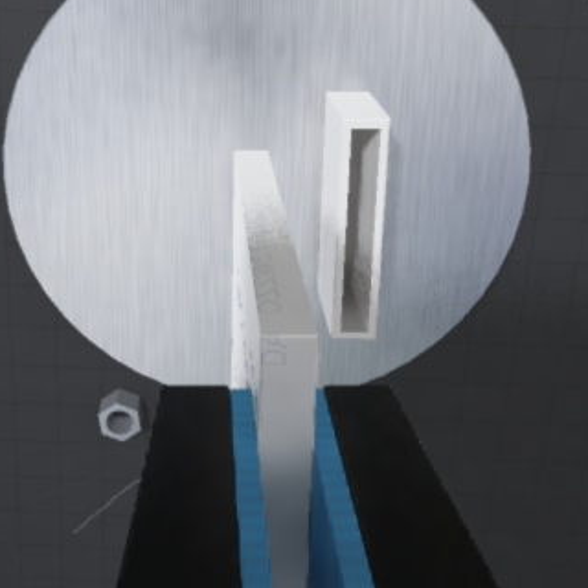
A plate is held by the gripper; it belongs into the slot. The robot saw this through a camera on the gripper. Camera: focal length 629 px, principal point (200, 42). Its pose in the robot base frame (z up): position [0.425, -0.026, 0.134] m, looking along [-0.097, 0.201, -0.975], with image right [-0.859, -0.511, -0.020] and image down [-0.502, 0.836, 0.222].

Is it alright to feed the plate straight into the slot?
Not yet. Move the plate 0.019 m right and 0.013 m to the far side. Then guide it straight in.

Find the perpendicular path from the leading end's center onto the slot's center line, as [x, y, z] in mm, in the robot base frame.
[-22.5, -5.2, 0.0]

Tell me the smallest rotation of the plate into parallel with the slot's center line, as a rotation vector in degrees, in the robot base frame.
[-1, 0, 0]

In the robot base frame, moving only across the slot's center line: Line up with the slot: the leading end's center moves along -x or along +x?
-x

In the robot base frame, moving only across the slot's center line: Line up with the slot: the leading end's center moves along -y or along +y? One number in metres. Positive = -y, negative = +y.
0.005
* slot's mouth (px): (359, 234)
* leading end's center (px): (248, 285)
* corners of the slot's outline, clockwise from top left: (351, 128), (381, 128), (368, 332), (340, 332)
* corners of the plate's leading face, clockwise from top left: (234, 149), (267, 149), (261, 408), (231, 408)
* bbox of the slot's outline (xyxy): [340, 128, 381, 332]
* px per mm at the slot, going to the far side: 4.9
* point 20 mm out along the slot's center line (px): (389, 302)

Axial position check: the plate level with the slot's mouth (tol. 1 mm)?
no
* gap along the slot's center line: 0.026 m
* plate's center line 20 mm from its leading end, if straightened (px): (258, 394)
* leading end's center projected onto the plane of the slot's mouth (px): (240, 198)
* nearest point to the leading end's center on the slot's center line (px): (402, 330)
